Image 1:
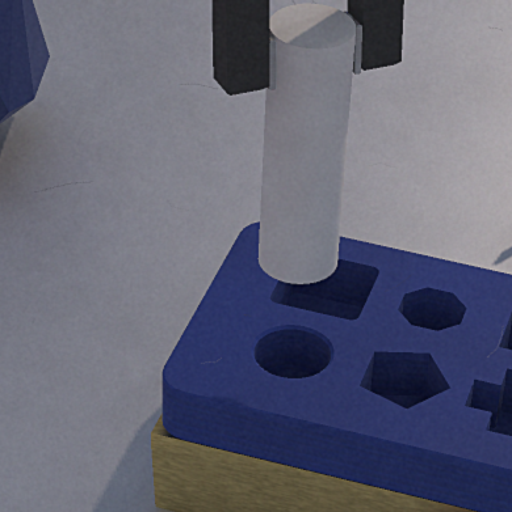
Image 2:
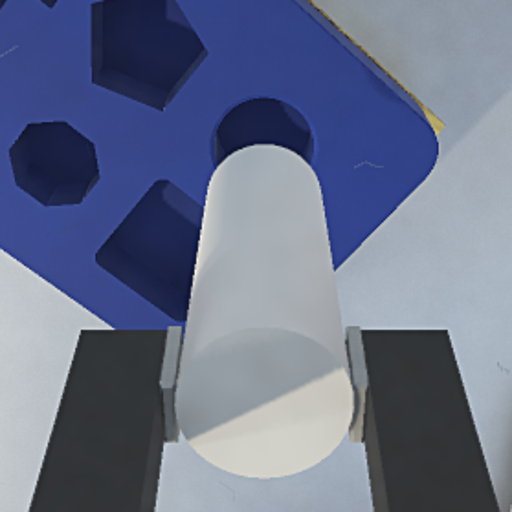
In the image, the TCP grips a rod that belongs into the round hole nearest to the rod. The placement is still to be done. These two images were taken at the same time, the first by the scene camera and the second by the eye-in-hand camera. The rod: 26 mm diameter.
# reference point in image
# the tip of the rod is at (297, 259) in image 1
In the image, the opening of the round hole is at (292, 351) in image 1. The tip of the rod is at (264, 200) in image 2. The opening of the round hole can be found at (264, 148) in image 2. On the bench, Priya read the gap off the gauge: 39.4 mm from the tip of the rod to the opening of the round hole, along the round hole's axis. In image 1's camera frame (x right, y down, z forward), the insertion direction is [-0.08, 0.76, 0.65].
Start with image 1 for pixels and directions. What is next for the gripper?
It's lined up and straight, so push it straight in.
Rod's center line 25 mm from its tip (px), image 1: (301, 197)
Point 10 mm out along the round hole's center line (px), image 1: (294, 328)
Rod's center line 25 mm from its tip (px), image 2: (264, 242)
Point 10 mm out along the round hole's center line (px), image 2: (264, 160)
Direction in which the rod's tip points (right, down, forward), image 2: [0.00, -0.50, 0.87]
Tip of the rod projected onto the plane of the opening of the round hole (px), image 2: (264, 148)
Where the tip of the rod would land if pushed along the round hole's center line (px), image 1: (292, 351)
